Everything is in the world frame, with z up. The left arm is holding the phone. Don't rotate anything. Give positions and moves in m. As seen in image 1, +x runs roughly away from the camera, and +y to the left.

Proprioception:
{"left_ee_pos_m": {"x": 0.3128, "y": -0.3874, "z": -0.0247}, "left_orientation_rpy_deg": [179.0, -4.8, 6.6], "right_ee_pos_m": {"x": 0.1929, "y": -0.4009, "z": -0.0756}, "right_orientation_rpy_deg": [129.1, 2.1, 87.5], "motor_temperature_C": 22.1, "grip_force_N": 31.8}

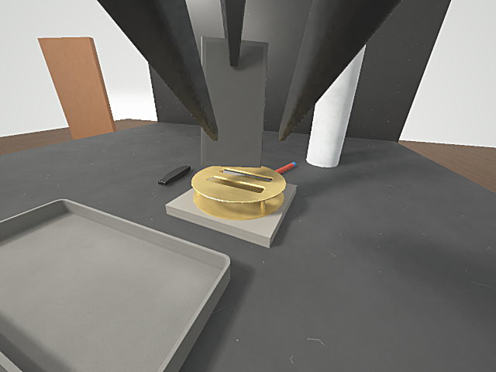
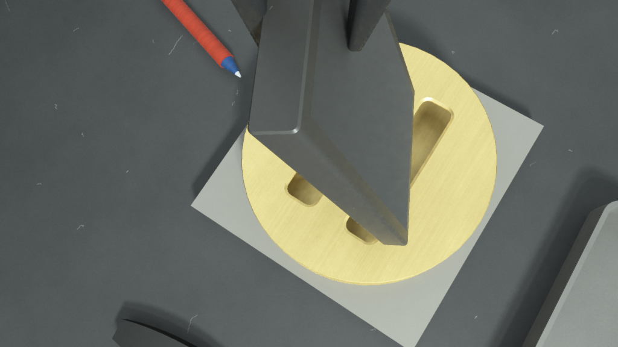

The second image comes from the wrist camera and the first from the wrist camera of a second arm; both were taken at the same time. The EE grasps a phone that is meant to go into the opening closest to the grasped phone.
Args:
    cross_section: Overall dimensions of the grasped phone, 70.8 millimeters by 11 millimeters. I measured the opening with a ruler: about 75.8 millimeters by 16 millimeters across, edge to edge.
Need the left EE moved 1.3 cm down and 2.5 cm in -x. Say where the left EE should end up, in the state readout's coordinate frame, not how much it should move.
{"x": 0.2878, "y": -0.3874, "z": -0.0377}
